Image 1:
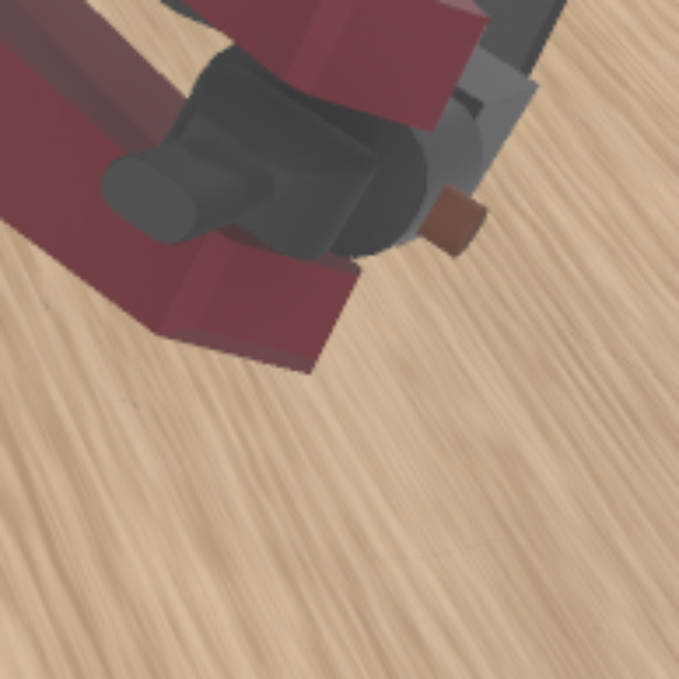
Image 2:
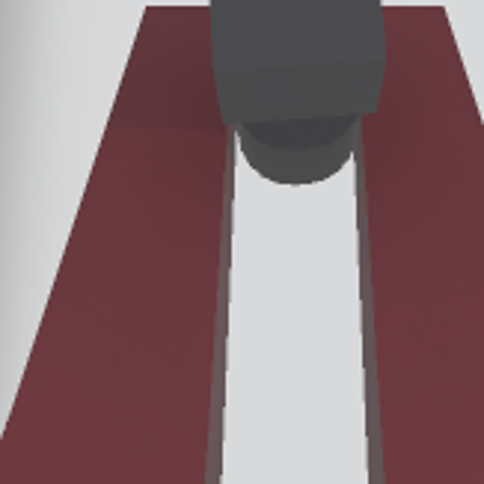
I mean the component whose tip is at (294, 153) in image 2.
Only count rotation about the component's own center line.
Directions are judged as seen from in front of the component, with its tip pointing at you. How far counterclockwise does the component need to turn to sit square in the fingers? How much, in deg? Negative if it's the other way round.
4
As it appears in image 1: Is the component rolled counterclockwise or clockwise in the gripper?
Clockwise
